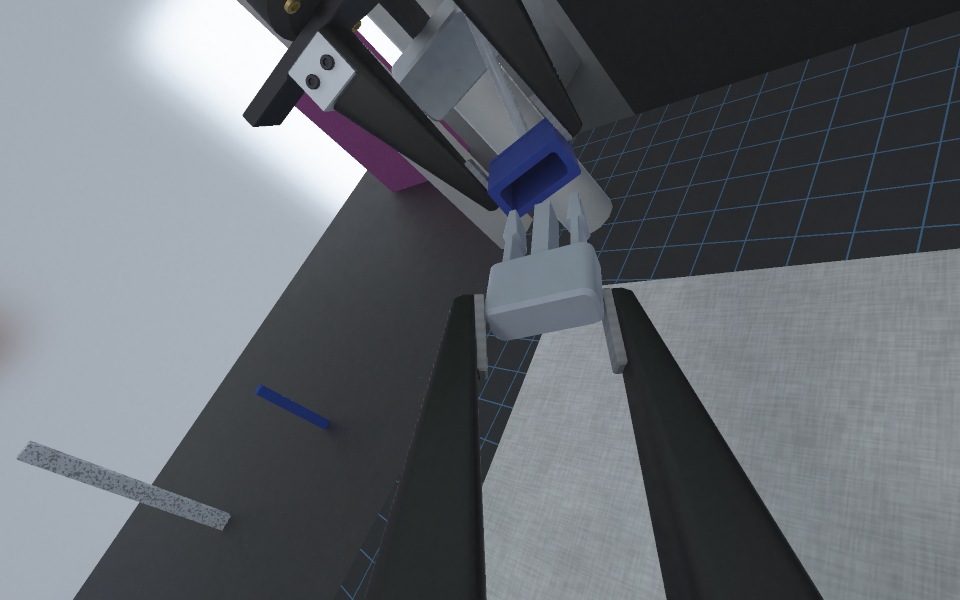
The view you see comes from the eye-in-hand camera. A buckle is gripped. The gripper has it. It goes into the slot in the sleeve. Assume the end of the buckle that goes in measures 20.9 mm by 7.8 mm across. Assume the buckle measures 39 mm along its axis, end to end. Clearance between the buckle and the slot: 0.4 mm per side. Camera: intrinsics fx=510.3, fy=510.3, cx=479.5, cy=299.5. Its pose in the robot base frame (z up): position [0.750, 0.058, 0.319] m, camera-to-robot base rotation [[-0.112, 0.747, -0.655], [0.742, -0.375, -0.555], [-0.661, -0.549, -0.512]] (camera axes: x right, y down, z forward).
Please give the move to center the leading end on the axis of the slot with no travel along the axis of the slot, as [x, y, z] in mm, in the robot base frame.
[0.6, -2.7, 0.1]
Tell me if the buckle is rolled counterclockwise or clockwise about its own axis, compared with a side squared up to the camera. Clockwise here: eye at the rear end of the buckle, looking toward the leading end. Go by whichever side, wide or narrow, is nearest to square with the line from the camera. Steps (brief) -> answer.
Across its leading end, its midline runs from [514, 222] to [581, 203]
Square to the camera, that would run from [511, 212] to [583, 214]
So it's rolled about 21° counterclockwise
Answer: counterclockwise
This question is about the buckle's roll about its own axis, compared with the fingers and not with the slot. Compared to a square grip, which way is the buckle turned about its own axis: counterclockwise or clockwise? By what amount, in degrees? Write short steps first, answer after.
Across its leading end, its midline runs from [514, 222] to [581, 203]
Square in the fingers, that would run from [511, 211] to [583, 215]
So it's rolled about 22° counterclockwise
Answer: counterclockwise, 22°
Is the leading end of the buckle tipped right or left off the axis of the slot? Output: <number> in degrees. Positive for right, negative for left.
7
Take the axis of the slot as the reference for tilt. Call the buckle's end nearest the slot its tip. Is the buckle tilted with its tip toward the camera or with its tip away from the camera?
It's tilted 10° with its tip toward the camera.
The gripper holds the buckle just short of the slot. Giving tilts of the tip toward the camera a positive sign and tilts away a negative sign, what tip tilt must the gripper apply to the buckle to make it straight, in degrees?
-10°
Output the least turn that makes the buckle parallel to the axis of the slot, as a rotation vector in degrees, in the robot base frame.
[0, -5, 11]
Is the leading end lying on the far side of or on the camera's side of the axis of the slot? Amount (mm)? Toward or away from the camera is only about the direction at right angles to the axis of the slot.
camera's side, 1.3 mm
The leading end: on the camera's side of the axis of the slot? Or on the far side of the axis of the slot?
camera's side
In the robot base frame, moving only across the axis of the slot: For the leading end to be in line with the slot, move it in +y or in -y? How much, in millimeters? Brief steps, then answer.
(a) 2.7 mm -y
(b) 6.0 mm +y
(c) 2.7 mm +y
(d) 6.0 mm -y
Move right ≈ -2.5 mm, along [-0.13, 0.86, -0.49]
Move away from the camera ≈ 1.3 mm, along [0.23, -0.46, -0.86]
y: -2.5 × 0.86 + 1.3 × -0.46 = -2.7 mm
Answer: a
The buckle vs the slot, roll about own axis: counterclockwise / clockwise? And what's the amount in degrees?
clockwise, 17°
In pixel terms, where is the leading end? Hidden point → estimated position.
[547, 213]
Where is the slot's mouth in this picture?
[533, 182]
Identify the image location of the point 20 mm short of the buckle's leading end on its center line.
[544, 262]
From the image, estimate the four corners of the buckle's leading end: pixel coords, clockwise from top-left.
[508, 211], [577, 191], [586, 215], [519, 233]
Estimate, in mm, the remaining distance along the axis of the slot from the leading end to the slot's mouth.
26.9 mm
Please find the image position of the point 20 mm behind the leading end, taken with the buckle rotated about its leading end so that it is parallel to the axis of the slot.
[553, 249]
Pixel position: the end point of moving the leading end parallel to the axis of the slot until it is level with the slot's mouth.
[540, 177]
